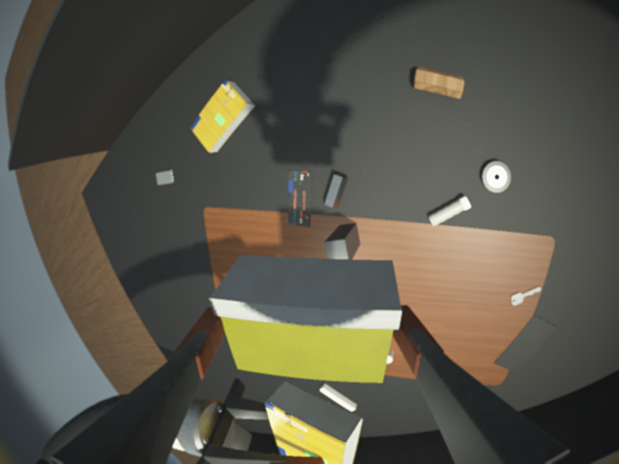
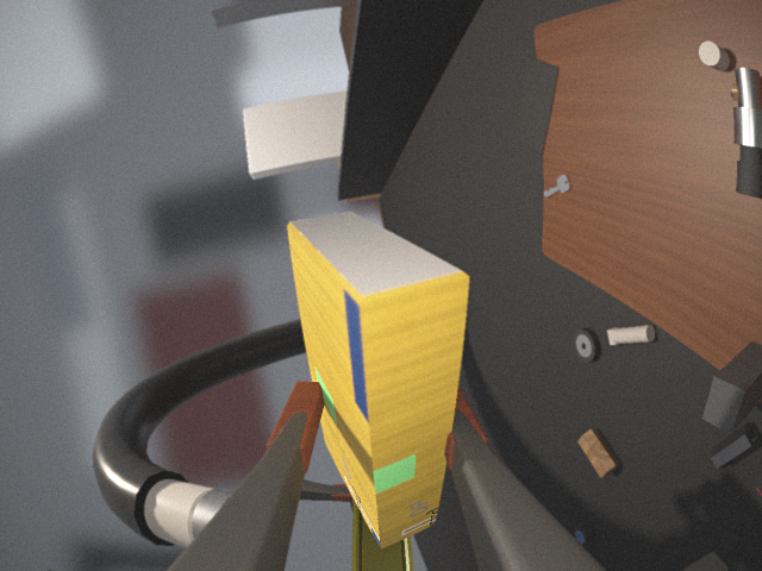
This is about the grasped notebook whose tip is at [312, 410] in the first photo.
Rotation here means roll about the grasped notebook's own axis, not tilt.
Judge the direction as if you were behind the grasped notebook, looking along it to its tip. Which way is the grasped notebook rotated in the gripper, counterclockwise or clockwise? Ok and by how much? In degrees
counterclockwise, 24.3°

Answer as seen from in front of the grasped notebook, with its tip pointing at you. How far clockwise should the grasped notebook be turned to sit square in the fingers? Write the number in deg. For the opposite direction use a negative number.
-24.3
